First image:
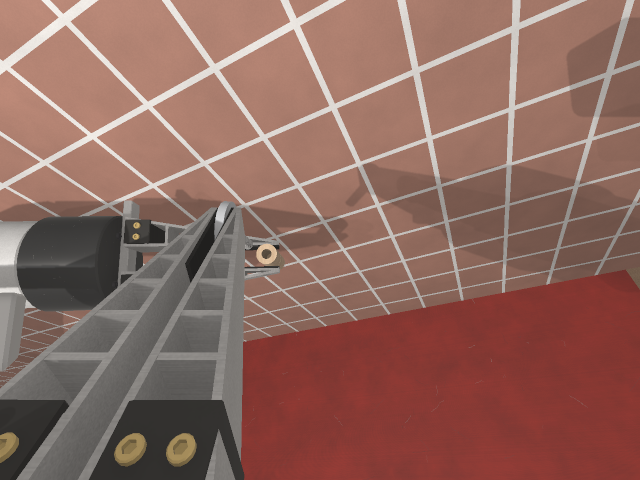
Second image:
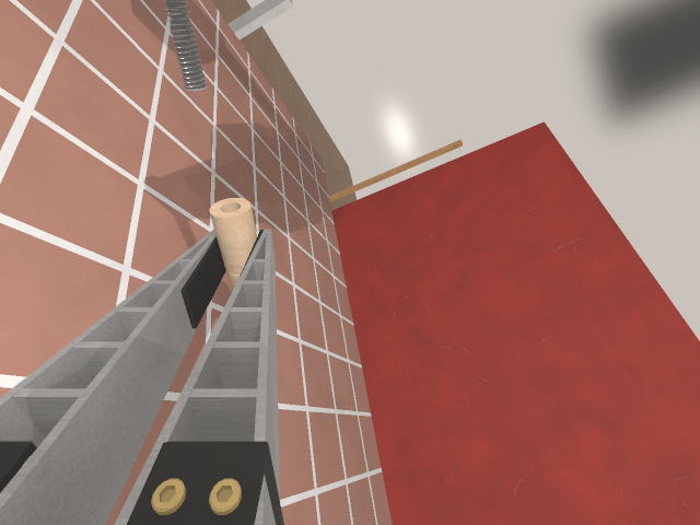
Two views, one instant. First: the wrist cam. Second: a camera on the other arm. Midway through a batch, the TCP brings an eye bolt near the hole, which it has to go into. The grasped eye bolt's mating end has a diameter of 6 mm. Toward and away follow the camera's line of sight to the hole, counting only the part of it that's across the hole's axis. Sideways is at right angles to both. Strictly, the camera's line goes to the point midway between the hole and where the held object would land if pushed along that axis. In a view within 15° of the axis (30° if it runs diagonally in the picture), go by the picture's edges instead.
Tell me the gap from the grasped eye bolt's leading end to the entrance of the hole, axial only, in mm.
39.6
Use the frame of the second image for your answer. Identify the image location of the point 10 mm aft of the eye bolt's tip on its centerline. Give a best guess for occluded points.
[186, 46]
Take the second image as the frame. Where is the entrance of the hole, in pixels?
[230, 207]
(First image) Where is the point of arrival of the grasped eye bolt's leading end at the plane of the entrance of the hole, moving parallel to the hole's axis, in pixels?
[260, 254]
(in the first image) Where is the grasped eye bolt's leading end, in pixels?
[247, 244]
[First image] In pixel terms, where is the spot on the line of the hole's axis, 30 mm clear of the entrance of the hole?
[258, 247]
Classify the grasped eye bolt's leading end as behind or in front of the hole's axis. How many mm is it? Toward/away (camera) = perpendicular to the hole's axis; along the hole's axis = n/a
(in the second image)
4.1 mm in front
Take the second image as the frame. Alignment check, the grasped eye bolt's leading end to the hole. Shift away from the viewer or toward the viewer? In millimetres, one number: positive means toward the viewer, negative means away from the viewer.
-4.1
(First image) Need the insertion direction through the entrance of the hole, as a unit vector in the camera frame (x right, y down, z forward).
[0.01, 0.20, 0.98]
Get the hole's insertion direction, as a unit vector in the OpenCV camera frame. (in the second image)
[0.01, 0.79, 0.61]
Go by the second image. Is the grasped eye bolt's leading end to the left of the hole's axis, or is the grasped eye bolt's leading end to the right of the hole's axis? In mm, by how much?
1.7 mm left
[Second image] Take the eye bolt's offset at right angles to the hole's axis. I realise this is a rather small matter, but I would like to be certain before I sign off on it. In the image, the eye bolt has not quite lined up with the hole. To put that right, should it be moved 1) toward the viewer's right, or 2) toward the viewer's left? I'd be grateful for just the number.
1
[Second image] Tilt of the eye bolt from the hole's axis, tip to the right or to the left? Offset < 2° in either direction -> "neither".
neither
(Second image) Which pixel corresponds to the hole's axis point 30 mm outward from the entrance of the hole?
[210, 120]
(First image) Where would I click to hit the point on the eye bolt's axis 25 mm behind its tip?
[237, 236]
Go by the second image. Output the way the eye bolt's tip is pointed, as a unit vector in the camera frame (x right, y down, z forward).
[0.01, 0.79, 0.61]
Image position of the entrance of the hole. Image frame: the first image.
[266, 253]
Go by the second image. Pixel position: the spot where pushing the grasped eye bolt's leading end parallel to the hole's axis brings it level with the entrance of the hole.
[226, 213]
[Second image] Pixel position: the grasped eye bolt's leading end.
[196, 89]
